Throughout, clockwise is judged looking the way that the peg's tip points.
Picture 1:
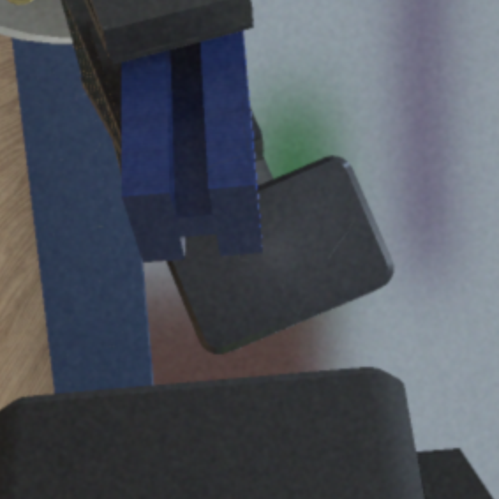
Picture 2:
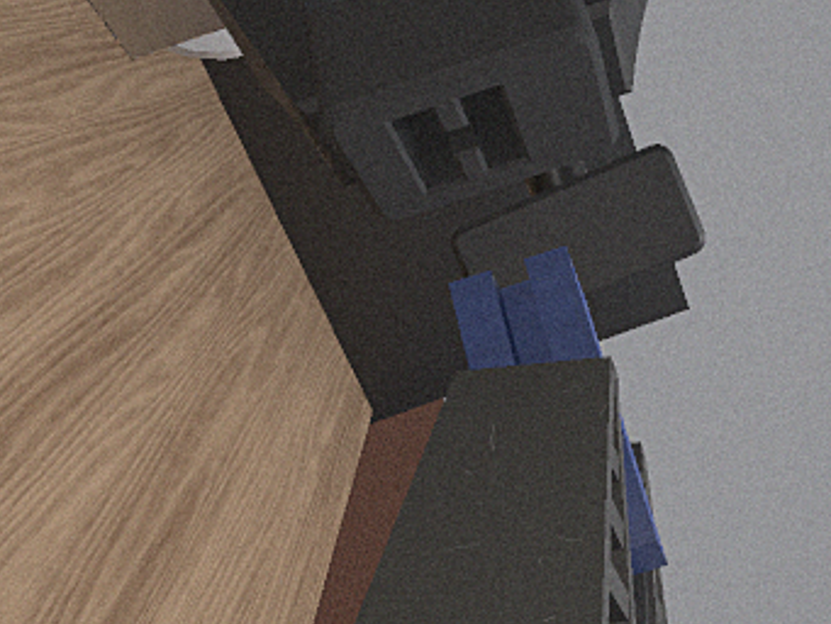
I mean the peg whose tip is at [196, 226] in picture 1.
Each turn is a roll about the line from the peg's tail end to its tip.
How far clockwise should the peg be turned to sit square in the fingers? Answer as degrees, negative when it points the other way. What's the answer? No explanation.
0
